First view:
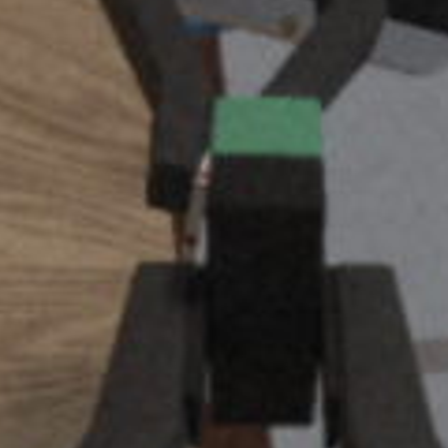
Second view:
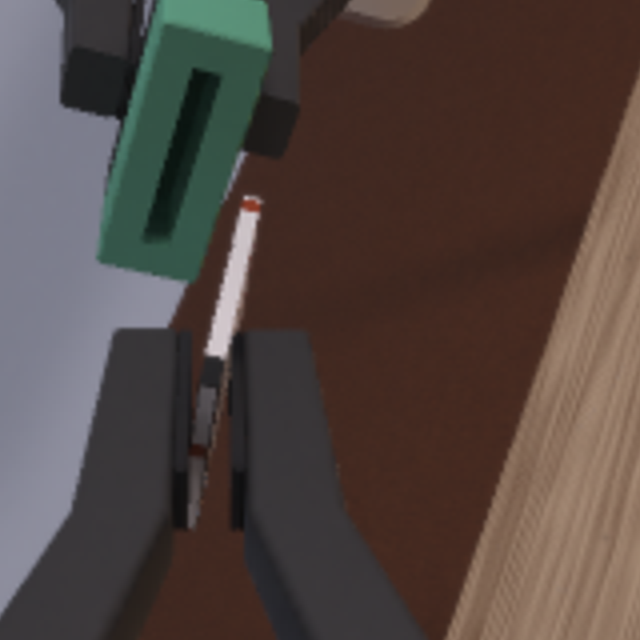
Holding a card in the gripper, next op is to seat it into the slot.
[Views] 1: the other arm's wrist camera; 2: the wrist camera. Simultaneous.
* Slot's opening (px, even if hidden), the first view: x=265, y=210
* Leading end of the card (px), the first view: x=189, y=253
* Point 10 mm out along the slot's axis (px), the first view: x=266, y=170
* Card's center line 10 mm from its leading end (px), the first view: x=203, y=221
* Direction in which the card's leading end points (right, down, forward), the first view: [-0.15, 0.46, -0.87]
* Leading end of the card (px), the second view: x=241, y=270
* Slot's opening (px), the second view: x=179, y=162
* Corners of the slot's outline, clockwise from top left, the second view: x=192, y=67, x=222, y=75, x=168, y=248, x=140, y=242
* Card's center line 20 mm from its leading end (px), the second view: x=215, y=382
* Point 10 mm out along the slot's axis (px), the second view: x=178, y=205
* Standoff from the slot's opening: 4 mm
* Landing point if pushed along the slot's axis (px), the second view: x=240, y=252
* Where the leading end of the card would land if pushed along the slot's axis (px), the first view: x=187, y=271

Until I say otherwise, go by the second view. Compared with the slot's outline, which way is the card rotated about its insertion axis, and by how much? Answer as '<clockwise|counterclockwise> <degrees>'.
counterclockwise 9

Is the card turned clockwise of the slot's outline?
No.

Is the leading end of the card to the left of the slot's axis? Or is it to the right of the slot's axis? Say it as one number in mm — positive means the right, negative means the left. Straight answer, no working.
7

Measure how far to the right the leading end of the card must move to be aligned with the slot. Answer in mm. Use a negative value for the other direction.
-7

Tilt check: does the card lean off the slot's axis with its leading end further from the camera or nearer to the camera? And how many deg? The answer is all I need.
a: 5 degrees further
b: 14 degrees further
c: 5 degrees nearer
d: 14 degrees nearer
c

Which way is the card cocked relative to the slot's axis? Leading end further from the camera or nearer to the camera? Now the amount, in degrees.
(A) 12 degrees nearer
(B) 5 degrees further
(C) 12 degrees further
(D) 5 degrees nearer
D

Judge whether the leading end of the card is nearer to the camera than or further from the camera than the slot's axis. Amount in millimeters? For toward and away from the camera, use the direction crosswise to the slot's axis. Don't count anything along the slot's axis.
14 mm further

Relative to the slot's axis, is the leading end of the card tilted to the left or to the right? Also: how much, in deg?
10 degrees right

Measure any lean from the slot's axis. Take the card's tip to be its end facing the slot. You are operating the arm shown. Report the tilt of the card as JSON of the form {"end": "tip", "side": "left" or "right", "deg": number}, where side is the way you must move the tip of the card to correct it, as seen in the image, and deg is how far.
{"end": "tip", "side": "left", "deg": 10}

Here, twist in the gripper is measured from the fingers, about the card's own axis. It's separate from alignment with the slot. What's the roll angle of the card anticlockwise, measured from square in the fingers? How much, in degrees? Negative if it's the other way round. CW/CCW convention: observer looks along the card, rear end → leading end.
-6

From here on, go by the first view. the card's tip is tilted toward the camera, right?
yes

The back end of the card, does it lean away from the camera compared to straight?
Yes
